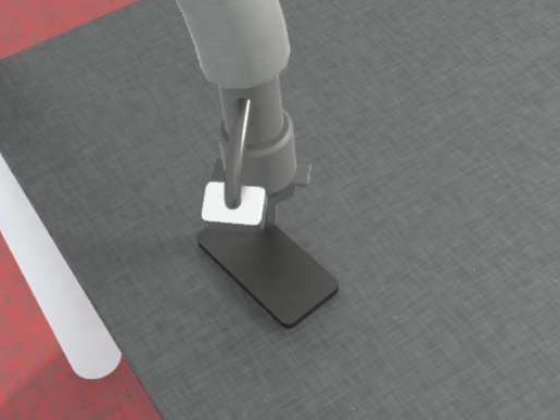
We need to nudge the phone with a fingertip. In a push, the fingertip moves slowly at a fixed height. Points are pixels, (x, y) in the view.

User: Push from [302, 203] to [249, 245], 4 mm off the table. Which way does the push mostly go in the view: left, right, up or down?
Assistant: left

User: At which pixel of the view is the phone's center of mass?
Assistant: [266, 262]

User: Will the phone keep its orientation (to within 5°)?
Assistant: No
